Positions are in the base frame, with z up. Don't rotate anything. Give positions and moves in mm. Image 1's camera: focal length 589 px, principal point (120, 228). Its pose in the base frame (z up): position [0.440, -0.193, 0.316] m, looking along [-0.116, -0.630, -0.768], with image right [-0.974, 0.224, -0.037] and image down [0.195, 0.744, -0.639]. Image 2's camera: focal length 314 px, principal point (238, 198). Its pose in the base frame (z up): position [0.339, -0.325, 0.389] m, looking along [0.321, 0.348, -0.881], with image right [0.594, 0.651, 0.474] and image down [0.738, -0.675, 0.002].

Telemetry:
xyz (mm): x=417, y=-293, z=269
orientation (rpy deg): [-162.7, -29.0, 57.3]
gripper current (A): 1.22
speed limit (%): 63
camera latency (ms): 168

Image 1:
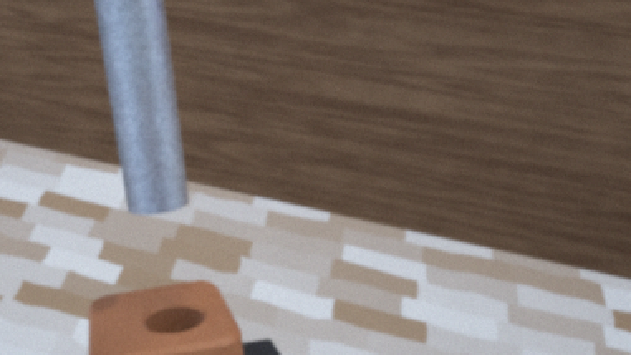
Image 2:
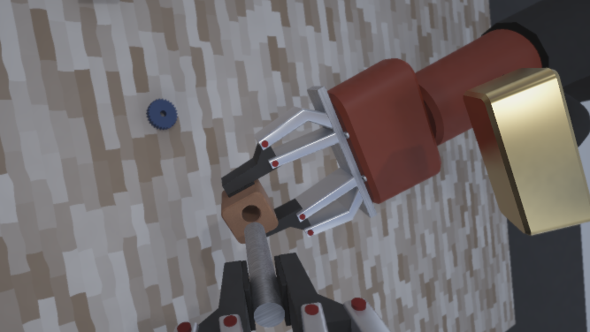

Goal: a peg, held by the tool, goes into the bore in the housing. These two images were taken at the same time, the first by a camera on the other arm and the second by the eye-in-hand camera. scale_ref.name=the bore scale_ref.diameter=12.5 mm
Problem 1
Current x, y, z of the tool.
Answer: x=417, y=-293, z=269
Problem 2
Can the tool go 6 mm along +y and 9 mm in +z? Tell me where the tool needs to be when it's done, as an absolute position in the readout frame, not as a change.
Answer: x=417, y=-287, z=278
